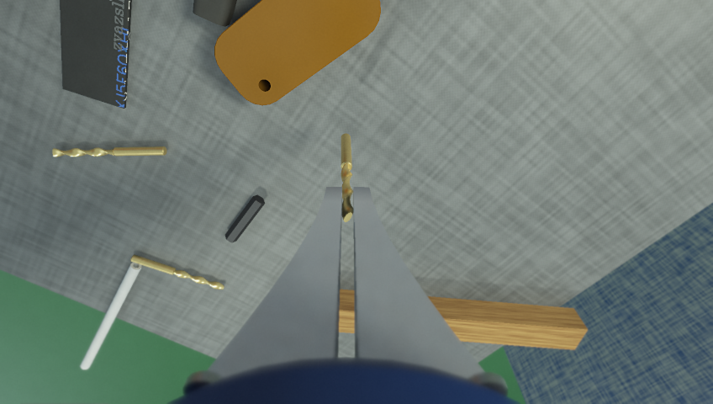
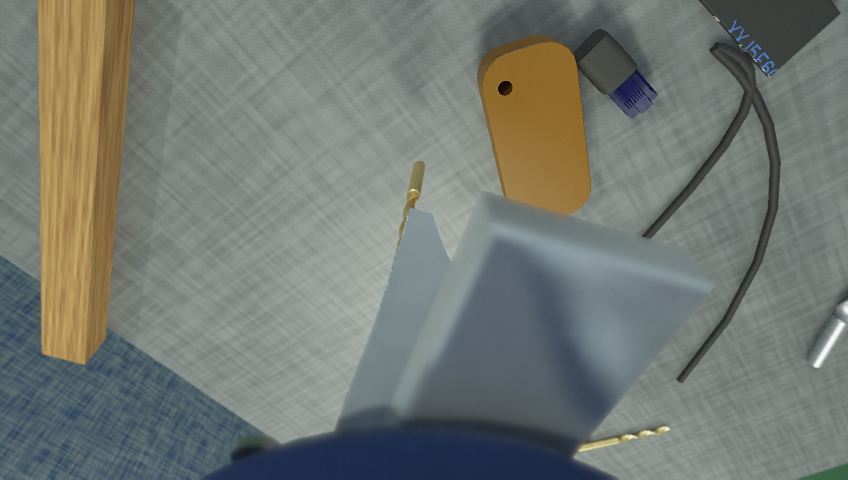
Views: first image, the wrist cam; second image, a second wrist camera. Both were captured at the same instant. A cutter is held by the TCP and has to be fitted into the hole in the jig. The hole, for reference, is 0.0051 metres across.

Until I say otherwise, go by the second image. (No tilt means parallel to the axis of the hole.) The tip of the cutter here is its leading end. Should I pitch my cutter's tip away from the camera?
No.
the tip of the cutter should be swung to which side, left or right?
left
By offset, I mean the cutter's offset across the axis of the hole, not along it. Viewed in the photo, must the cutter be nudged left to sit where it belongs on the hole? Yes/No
No
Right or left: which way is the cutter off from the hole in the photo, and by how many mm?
Left, 36.6 mm
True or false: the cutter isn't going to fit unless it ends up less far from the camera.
True
